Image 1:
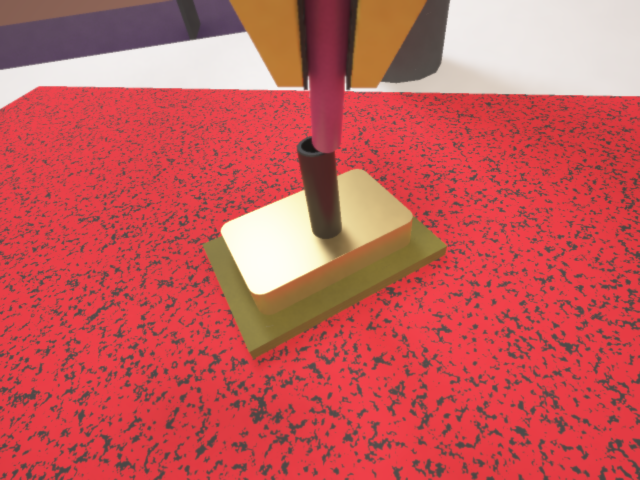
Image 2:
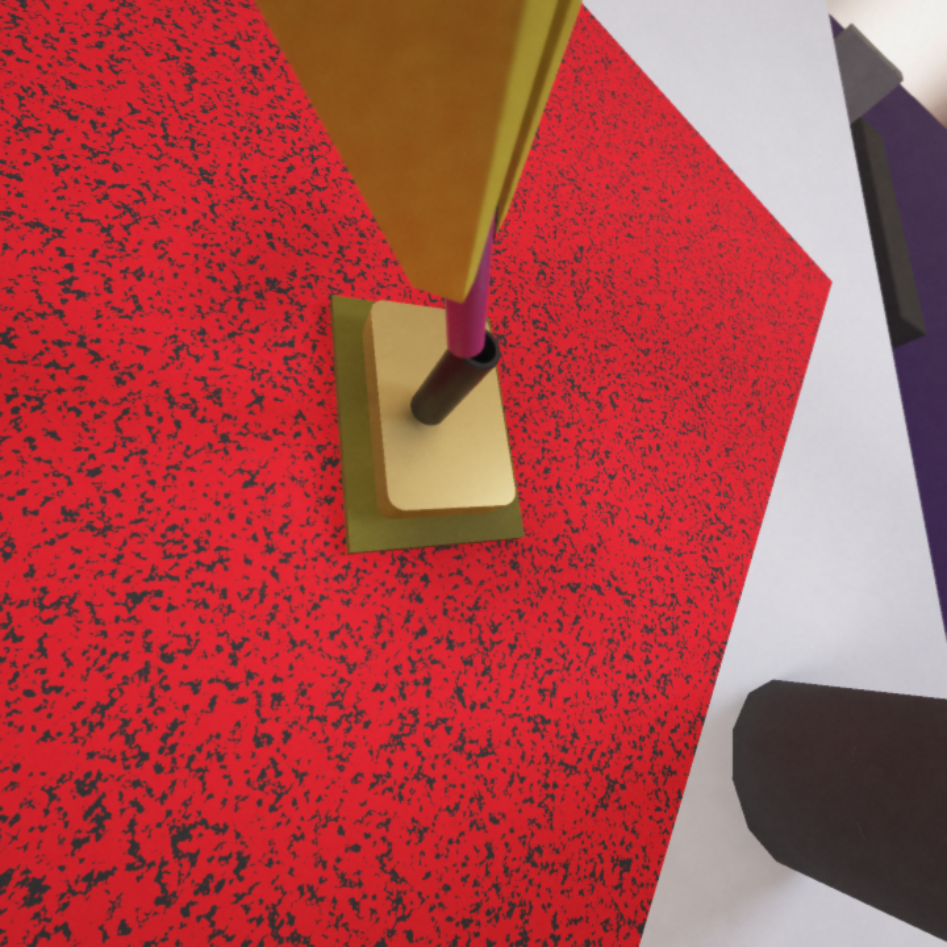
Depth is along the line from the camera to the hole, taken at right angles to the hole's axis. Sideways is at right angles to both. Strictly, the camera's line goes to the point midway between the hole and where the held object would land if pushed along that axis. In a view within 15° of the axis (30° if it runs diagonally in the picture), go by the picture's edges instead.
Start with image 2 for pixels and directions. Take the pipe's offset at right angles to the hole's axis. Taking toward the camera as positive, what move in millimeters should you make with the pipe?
-5 mm
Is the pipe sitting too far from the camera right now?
No
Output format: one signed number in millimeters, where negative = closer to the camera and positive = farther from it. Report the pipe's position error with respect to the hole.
-5
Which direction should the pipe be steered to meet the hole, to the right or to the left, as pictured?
It should be steered to the right.
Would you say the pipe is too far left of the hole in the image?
Yes
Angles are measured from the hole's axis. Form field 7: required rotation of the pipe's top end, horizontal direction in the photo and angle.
Right, 20.5°
